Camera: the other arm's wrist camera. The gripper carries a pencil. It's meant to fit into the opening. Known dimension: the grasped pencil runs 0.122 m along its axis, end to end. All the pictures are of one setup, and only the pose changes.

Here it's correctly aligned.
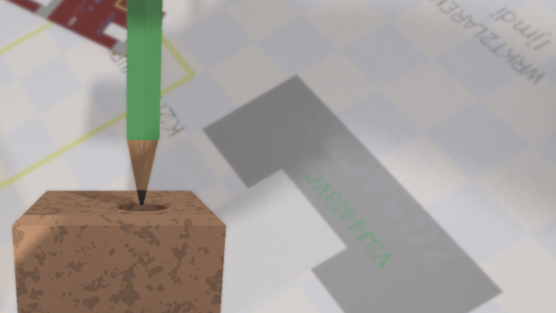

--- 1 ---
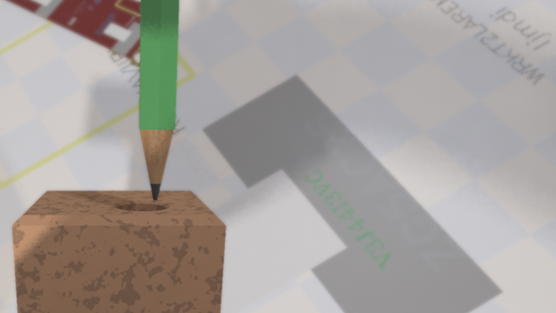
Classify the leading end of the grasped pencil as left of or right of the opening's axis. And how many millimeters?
2.6 mm right
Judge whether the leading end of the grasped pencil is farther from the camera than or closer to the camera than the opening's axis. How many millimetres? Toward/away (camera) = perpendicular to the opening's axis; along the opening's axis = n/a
5.7 mm closer

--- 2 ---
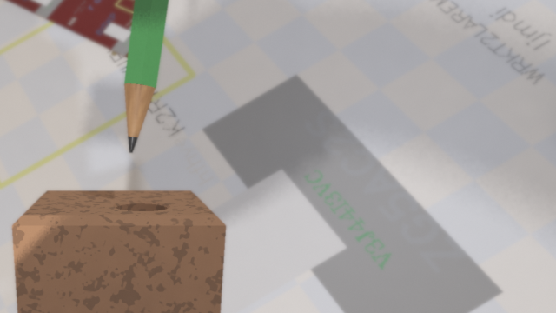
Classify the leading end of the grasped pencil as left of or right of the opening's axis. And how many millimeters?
2.3 mm left
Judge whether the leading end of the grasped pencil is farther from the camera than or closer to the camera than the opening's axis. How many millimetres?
3.0 mm farther

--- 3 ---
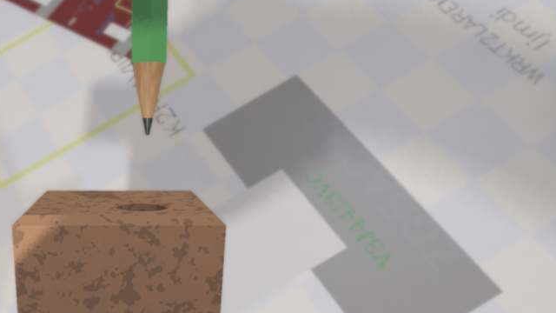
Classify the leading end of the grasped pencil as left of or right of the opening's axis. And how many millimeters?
0.9 mm right
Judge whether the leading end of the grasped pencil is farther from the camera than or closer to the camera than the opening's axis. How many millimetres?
0.1 mm farther

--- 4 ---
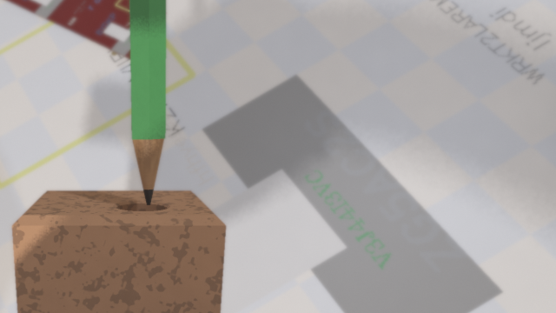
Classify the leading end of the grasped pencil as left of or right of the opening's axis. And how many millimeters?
1.3 mm right
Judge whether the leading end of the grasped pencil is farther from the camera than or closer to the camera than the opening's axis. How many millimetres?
1.3 mm closer

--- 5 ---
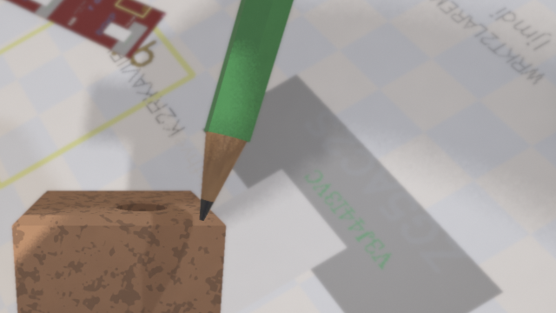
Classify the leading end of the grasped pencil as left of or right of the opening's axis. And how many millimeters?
10.3 mm right
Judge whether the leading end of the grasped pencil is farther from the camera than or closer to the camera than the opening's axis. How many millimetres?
20.3 mm closer
